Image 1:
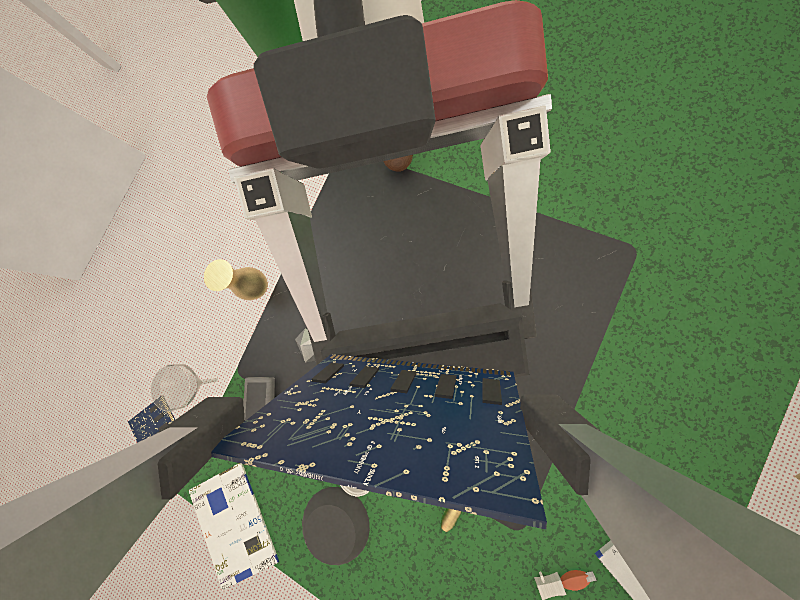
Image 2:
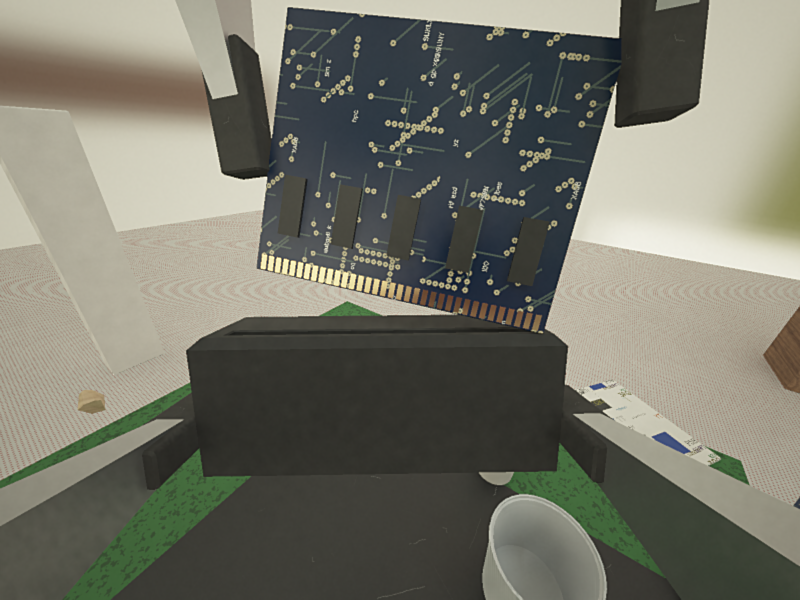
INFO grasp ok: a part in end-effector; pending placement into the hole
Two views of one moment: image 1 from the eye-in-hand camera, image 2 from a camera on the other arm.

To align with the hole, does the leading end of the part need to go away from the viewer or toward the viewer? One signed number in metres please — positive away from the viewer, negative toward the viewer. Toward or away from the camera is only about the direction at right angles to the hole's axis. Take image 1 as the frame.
-0.003
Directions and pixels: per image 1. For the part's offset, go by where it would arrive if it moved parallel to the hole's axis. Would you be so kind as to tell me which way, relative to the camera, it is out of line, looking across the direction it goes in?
Away from the camera
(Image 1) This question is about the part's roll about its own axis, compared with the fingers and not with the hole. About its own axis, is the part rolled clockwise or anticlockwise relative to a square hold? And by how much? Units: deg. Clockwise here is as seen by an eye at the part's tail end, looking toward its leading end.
Anticlockwise, 0.6°
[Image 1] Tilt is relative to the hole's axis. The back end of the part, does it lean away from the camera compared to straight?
Yes
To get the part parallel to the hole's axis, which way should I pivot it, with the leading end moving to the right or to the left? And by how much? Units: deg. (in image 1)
Left, 11.5°
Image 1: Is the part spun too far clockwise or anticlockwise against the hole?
clockwise
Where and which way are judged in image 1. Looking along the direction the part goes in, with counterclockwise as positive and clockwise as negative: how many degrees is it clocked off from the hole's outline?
-10.5°
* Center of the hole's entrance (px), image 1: (417, 350)
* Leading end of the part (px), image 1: (415, 363)
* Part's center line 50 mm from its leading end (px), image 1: (368, 450)
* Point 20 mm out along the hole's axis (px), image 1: (417, 369)
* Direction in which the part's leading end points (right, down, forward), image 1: [0.26, -0.20, 0.94]
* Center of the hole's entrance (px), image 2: (385, 330)
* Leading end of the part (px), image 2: (390, 298)
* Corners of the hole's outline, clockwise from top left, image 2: (225, 335), (234, 330), (535, 327), (542, 331)
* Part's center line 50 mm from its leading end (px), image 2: (434, 76)
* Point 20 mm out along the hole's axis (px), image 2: (383, 246)
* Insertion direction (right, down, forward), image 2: [0.01, 0.98, 0.17]
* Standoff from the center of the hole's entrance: 0.007 m
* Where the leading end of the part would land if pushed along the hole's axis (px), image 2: (391, 327)
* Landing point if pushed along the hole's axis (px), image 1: (415, 357)
